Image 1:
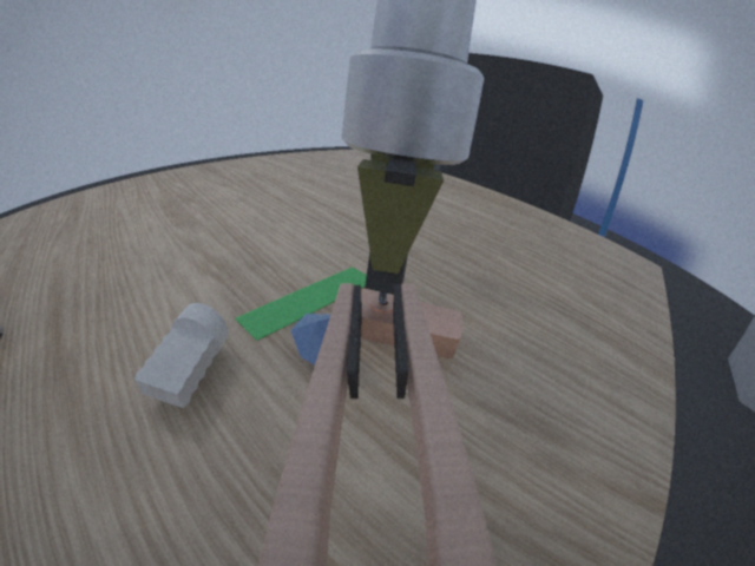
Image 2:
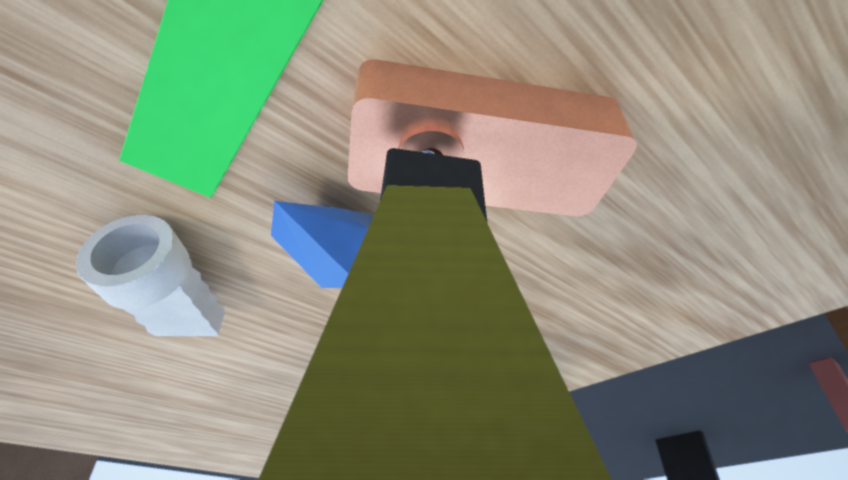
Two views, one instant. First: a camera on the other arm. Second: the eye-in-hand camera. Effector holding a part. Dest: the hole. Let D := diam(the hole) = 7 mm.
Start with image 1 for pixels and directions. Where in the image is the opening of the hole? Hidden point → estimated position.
(383, 302)
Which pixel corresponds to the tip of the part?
(381, 301)
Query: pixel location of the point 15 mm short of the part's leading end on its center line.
(384, 283)
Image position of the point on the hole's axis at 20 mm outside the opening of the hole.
(387, 278)
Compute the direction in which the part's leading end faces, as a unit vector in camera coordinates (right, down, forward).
[-0.13, 0.89, 0.44]
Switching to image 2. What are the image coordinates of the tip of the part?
(426, 158)
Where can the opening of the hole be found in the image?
(431, 157)
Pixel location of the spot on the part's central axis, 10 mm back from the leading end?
(426, 181)
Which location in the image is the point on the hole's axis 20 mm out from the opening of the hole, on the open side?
(431, 210)
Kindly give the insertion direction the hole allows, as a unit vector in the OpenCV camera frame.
[0.00, -0.79, 0.61]
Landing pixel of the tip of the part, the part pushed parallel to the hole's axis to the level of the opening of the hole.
(426, 157)
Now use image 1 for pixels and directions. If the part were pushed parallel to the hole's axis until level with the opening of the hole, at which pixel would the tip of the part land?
(381, 302)
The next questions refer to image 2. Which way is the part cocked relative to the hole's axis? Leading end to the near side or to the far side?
far side
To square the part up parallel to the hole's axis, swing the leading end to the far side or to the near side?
near side
